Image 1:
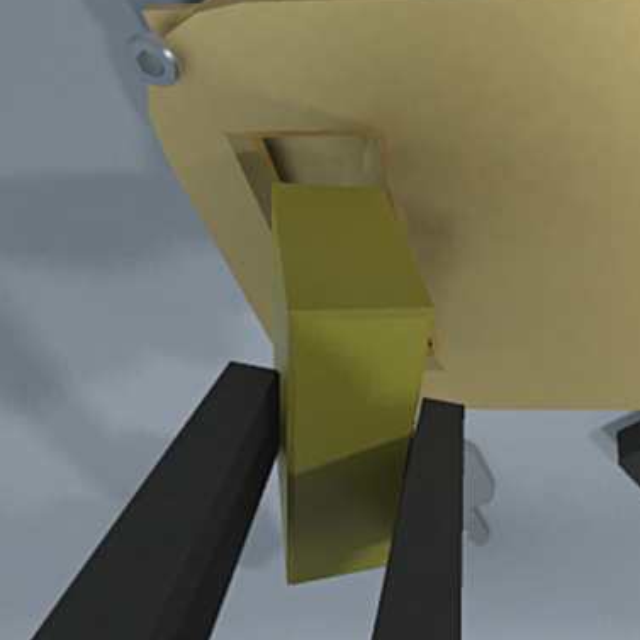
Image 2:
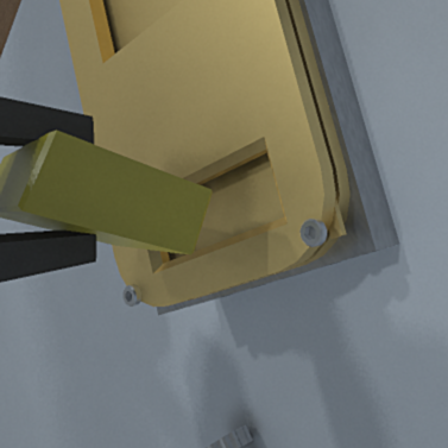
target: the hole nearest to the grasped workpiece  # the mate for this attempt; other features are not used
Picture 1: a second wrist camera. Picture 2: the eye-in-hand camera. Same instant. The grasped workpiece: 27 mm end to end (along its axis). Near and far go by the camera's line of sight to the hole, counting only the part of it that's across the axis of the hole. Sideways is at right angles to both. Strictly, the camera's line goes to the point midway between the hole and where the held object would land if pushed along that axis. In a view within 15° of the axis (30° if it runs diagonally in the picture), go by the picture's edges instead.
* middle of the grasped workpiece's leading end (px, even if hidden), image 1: x=323, y=319
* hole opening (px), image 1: x=355, y=273
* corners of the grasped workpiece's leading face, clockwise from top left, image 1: x=277, y=185, x=377, y=190, x=357, y=418, x=278, y=426
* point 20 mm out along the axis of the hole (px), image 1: x=318, y=378
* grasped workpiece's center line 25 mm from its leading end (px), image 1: x=349, y=452
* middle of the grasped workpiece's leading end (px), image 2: x=160, y=221
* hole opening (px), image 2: x=203, y=211
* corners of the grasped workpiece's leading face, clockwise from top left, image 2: x=135, y=199, x=212, y=194, x=193, y=251, x=119, y=243
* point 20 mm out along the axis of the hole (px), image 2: x=121, y=216
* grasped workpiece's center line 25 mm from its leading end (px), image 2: x=23, y=181
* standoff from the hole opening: 10.9 mm
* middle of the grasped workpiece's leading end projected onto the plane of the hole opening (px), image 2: x=201, y=218
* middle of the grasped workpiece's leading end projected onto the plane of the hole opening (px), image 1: x=343, y=266

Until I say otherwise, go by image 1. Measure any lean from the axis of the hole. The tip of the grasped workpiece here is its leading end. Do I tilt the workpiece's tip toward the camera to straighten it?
Yes.

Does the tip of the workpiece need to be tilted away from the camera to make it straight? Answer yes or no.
no

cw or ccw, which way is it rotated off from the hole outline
cw

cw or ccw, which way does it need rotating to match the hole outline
ccw

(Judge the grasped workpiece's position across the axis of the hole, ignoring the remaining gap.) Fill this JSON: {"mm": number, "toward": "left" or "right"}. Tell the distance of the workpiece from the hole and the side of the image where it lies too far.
{"mm": 1.9, "toward": "left"}

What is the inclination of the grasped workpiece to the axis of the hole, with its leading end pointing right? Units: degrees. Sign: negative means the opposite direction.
-17

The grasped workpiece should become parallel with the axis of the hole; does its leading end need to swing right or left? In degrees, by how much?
right, 17 degrees

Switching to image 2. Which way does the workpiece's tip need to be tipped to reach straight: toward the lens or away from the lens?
Away from the lens, by 13°.

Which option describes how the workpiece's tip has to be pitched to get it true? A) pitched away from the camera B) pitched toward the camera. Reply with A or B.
A

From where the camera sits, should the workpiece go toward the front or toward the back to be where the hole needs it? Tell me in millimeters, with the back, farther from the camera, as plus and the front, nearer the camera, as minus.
-1.0 mm

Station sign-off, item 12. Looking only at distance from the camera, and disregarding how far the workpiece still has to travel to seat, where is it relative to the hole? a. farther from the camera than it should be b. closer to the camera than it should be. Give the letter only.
a

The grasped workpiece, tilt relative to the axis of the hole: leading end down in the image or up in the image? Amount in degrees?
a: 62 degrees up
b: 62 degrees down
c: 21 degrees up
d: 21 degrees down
d
